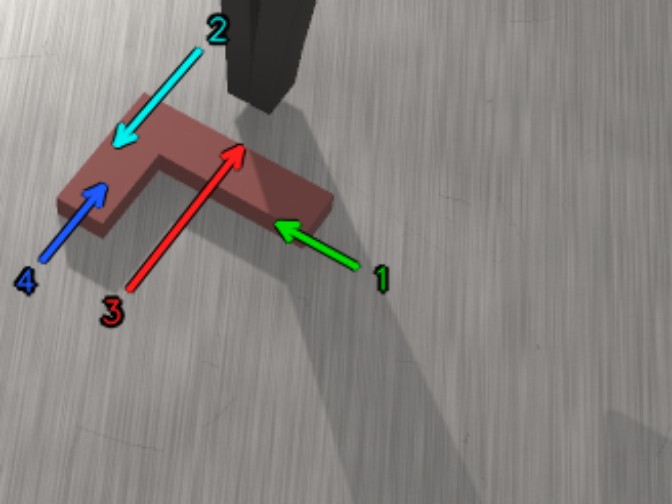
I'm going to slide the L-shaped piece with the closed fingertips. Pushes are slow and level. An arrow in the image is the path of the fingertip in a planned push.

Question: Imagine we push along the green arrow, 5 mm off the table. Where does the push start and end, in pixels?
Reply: From [355, 266] to [278, 224]

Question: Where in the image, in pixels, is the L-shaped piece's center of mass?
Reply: [187, 173]

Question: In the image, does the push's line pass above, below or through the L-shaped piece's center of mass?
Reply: Through it

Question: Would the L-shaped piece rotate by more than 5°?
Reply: No.
